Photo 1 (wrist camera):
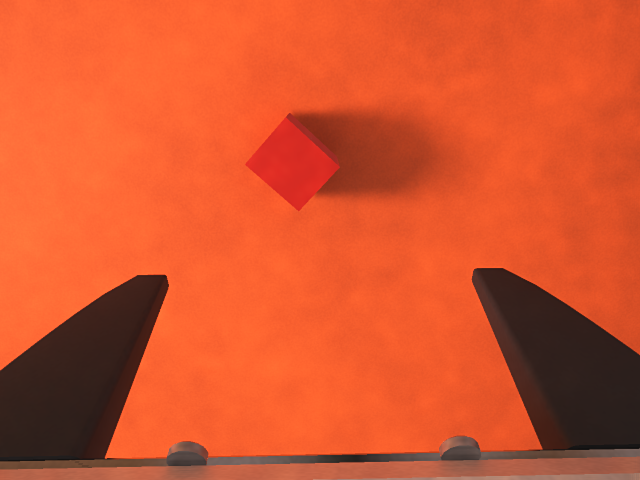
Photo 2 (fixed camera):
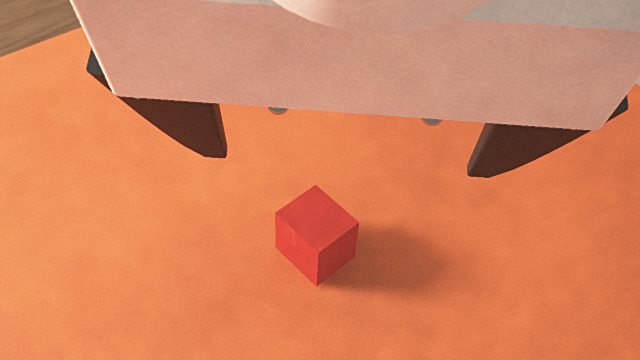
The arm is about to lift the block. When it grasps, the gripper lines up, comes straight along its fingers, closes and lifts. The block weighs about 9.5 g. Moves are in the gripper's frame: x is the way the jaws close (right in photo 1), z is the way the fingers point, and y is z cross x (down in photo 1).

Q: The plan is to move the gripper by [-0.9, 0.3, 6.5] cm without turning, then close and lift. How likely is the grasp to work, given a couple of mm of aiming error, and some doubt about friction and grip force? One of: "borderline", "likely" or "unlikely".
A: borderline

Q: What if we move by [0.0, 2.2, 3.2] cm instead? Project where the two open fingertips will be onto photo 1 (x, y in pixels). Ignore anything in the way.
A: [207, 272] and [432, 267]

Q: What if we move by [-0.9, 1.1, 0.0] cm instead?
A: [138, 315] and [427, 310]
